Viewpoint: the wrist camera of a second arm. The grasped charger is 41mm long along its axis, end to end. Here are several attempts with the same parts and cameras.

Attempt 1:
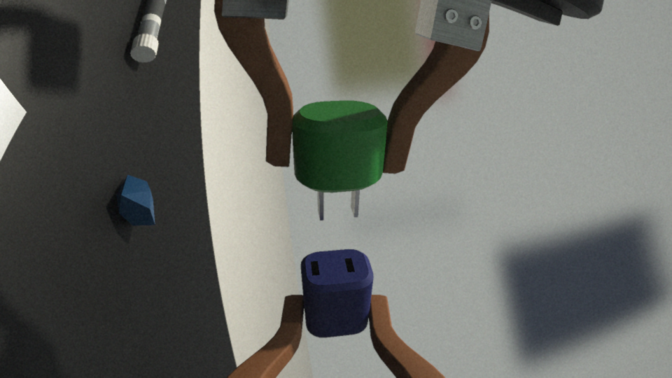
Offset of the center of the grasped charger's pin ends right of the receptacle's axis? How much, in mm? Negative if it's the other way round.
+1.8

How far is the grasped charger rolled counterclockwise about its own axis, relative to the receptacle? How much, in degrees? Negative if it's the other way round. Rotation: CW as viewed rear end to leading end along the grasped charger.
+1.3

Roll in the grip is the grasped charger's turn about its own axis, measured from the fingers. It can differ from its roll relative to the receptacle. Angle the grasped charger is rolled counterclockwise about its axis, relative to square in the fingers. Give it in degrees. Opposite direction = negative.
+3.4

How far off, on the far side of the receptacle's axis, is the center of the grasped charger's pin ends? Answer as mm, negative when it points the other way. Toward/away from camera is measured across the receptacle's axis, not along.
+13.9

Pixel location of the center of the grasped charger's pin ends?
x=337, y=214

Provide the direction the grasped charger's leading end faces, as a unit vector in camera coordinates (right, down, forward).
[-0.01, 0.83, 0.55]

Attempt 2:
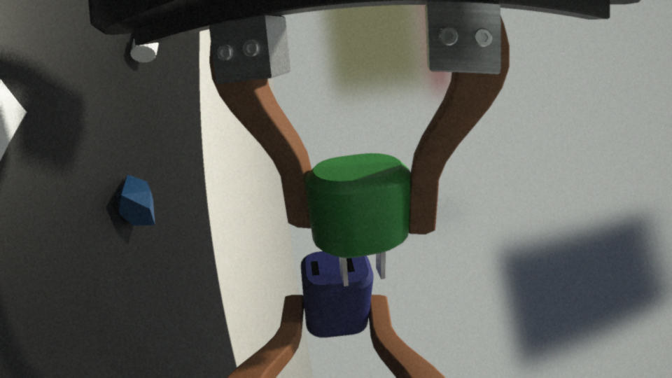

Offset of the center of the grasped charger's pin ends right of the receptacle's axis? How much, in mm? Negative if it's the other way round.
+10.8

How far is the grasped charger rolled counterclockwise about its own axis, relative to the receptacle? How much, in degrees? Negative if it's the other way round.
+2.2

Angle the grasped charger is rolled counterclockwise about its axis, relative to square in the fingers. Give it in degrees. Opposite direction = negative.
+23.0

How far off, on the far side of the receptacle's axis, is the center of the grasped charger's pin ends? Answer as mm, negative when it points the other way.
-7.6

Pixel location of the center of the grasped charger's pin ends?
x=362, y=277

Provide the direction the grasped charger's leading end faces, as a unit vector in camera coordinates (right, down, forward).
[0.08, 0.90, 0.43]

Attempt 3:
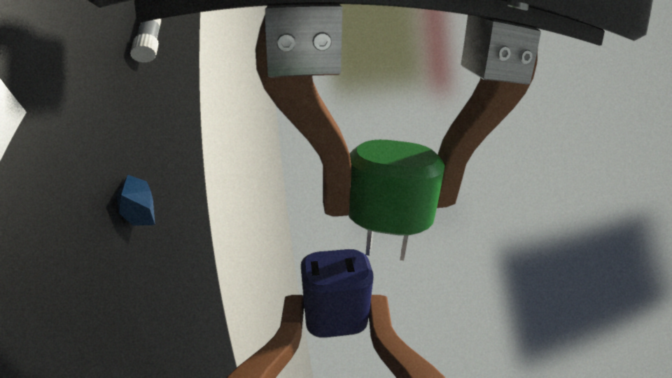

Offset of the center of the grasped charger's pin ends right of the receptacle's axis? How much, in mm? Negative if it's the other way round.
+19.1

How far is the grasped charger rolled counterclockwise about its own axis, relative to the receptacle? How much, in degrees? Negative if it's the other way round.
-21.7

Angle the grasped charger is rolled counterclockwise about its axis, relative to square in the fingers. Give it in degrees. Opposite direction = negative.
-21.7

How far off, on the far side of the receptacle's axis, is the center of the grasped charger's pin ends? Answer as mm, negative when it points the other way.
+6.0

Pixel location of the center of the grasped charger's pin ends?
x=385, y=253

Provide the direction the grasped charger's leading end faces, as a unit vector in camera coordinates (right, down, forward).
[-0.01, 0.86, 0.51]

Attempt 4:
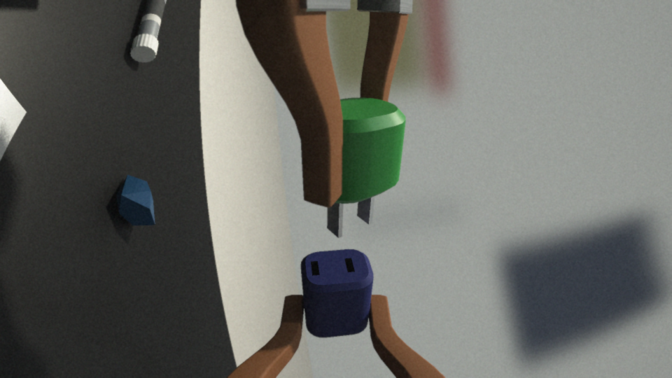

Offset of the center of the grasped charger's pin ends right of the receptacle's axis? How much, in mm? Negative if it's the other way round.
+5.8

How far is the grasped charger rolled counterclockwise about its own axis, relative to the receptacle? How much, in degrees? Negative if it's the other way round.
+27.9

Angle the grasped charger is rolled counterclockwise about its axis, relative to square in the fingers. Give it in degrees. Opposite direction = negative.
-29.1

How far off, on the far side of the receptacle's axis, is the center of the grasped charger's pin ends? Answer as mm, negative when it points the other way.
+1.2

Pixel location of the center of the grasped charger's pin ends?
x=349, y=226

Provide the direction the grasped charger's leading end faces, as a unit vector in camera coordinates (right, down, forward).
[-0.02, 0.86, 0.50]

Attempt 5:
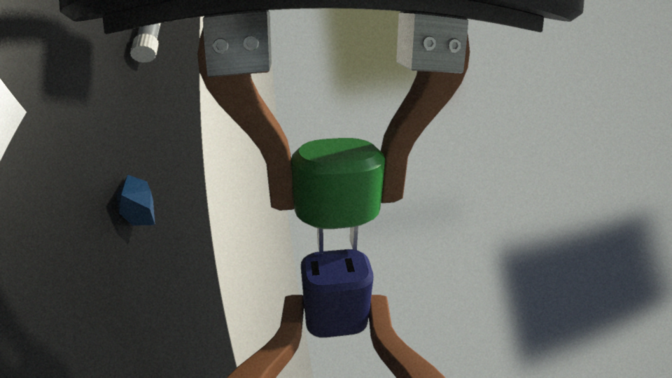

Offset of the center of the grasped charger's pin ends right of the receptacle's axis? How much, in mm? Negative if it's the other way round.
+1.6

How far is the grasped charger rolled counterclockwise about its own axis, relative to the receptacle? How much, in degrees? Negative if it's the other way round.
+2.0

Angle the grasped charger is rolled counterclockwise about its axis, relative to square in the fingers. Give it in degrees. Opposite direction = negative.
+2.0

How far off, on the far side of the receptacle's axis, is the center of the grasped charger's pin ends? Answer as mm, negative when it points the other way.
+9.1

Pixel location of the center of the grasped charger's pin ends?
x=336, y=247

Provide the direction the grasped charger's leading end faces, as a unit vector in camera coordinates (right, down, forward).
[-0.01, 0.86, 0.51]

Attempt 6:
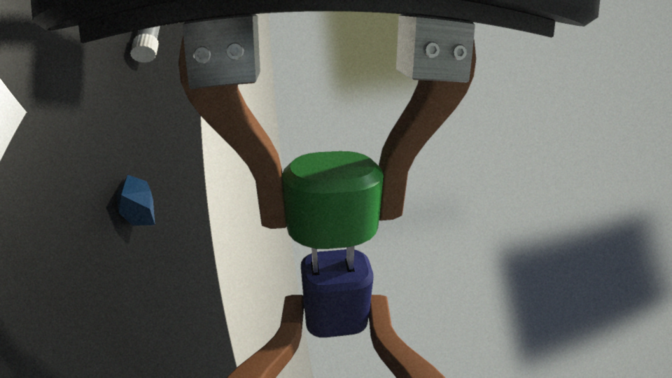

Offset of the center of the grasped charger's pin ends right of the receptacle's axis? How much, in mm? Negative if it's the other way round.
0.0

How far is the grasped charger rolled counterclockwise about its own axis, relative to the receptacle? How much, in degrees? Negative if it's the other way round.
0.0

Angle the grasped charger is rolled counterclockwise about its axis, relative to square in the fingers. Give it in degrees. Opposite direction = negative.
0.0

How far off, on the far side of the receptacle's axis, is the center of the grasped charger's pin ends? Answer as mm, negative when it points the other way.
0.0

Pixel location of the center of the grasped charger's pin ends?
x=332, y=265

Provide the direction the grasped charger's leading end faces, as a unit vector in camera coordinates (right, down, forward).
[-0.01, 0.86, 0.51]

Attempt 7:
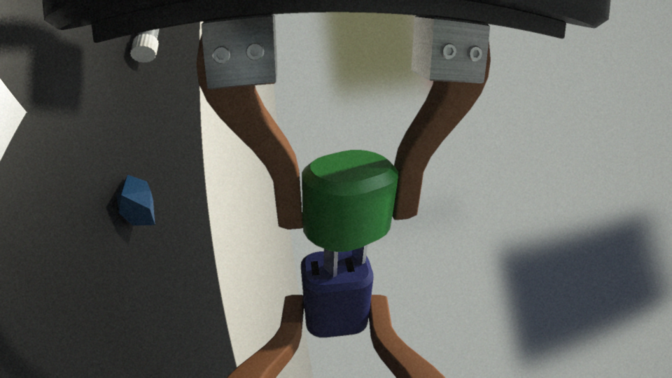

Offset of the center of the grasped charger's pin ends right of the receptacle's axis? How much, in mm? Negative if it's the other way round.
+4.4

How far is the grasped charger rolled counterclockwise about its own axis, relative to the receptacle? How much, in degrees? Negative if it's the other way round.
+26.1

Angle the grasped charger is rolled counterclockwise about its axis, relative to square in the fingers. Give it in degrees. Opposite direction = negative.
+26.1

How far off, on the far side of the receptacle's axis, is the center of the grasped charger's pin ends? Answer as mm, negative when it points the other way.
+0.2

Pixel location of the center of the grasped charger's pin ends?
x=344, y=265

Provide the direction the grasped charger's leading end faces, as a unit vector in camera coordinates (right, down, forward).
[-0.03, 0.86, 0.50]

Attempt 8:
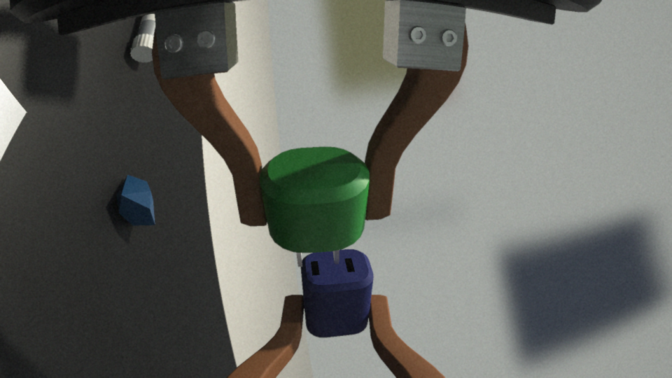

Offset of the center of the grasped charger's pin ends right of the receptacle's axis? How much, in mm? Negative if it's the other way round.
-5.2

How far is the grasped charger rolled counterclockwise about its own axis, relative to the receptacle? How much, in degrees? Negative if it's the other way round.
-1.7

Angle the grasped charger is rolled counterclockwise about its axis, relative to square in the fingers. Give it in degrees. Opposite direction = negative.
+0.1

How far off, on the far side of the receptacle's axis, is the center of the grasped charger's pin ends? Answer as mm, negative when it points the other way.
-0.7

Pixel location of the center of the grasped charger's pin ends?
x=317, y=259

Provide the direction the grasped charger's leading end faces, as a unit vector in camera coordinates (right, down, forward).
[-0.01, 0.76, 0.65]
